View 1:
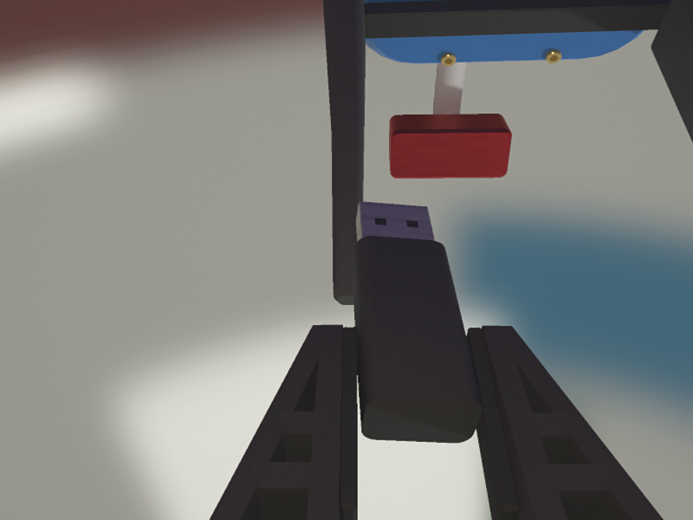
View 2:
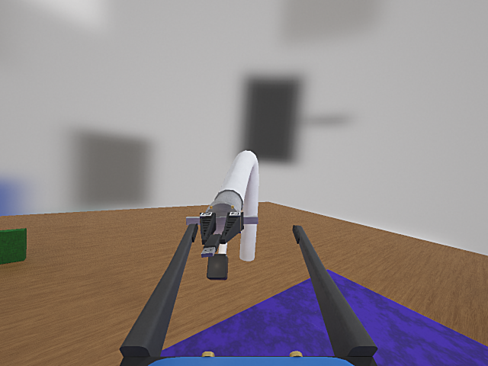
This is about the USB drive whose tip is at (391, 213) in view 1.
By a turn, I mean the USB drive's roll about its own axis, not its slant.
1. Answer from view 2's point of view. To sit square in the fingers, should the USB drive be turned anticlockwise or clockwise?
clockwise

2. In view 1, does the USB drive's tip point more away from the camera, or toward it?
away

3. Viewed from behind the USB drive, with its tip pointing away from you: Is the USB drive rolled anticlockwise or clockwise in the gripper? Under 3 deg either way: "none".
clockwise

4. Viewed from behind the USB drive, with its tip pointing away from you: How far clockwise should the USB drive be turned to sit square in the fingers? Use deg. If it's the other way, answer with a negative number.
-7

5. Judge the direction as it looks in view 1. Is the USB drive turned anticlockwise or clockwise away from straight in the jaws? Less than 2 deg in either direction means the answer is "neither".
clockwise
